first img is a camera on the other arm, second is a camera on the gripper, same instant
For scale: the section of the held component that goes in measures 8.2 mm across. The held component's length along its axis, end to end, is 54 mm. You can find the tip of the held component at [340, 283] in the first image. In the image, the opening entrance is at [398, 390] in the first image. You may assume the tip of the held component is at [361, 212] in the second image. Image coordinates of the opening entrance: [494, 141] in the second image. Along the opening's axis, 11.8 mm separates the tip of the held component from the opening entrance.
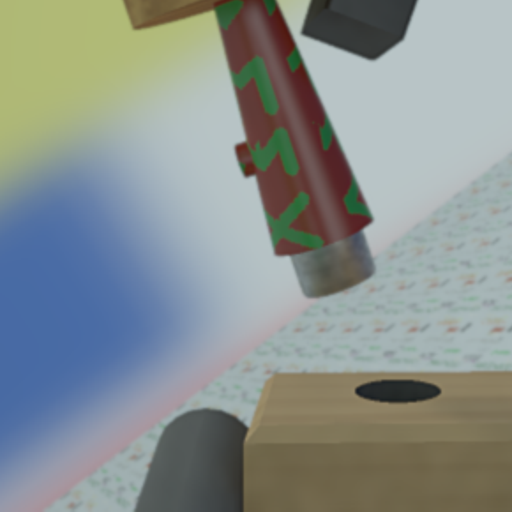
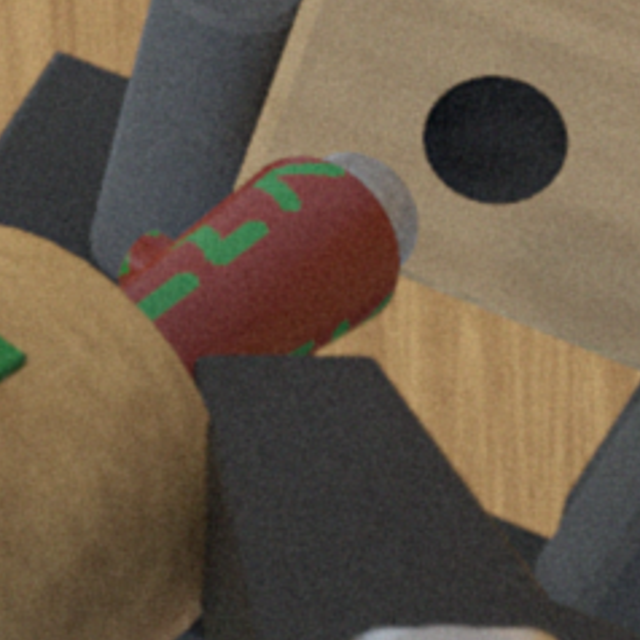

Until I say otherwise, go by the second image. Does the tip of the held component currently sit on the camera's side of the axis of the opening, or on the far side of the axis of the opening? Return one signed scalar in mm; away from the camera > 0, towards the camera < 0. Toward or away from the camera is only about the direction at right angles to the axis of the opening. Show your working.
The second image: tip at [361, 212], opening at [494, 141]
The first image: tip at [340, 283], opening at [398, 390]
Let g be the gap along the axis, d the offset away from the second image's camera, and s the offset to the right in the second image
s ≈ -6.3 mm
In the second image it looks 6.3 mm out along the axis: 0.43 g + 0.9 d + 0.05 s = 6.3
In the first image it looks 10.8 mm out along the axis: 0.96 g - 0.26 d + 0.02 s = 10.8
Solving: g = 11.8 mm, d = 1.7 mm
=> +1.7
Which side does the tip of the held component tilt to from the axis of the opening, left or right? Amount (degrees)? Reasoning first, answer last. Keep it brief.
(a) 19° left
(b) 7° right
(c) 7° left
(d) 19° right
Tip at [361, 212]
30 mm back along its center line: [57, 426]
If it were straight, that would be at [243, 494]
The difference has a component of 202.0 px left
At about 20.61 px/mm, that's 202.0 / 20.61 = 9.8 mm
Its rear end leans asin(9.8 / 30) = 19° that way, so its tip points right
=> d
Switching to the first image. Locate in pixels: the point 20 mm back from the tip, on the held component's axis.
[278, 103]
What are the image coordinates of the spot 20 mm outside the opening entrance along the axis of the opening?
[398, 203]
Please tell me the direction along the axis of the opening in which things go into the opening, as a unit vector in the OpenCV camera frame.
[0.00, 1.00, -0.03]
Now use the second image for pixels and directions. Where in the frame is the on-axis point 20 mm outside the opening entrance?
[449, 288]
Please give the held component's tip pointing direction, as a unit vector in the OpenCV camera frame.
[0.62, -0.38, 0.69]
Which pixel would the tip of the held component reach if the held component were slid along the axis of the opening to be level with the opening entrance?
[394, 133]
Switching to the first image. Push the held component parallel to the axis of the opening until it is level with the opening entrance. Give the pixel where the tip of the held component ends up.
[340, 396]
